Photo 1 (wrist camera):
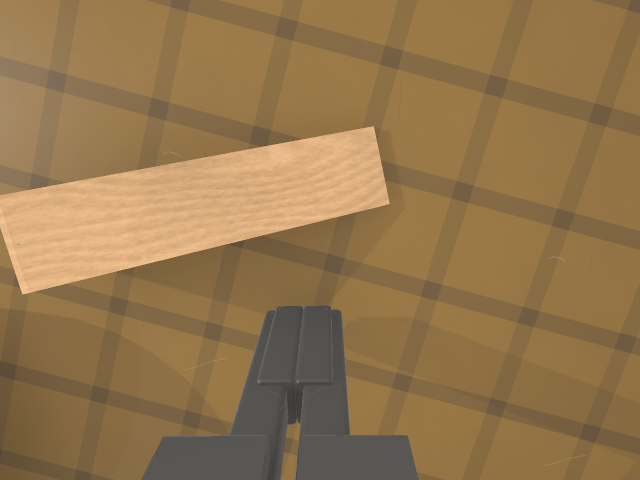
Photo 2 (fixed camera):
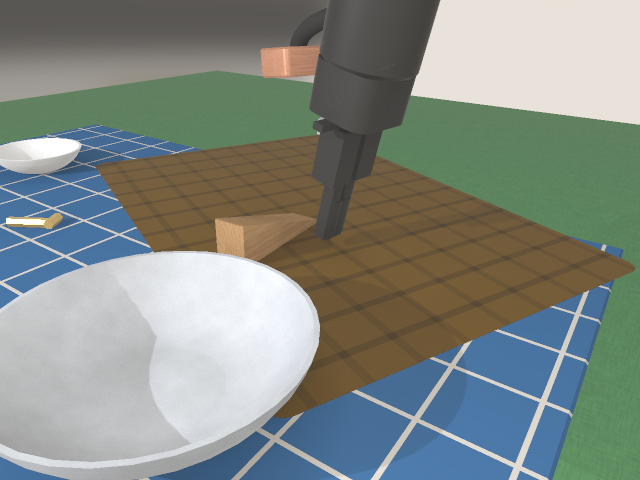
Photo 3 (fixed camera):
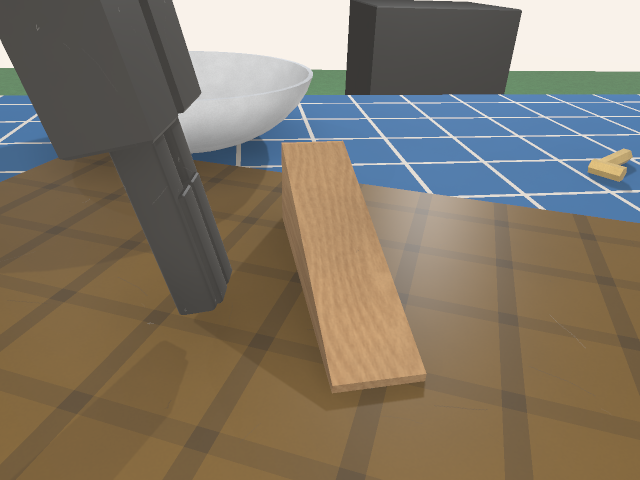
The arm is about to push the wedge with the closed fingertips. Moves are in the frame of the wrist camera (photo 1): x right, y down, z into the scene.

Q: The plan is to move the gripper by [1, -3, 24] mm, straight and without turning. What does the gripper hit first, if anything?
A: The table

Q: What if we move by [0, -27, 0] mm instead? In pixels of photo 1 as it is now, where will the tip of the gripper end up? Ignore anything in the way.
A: [304, 250]
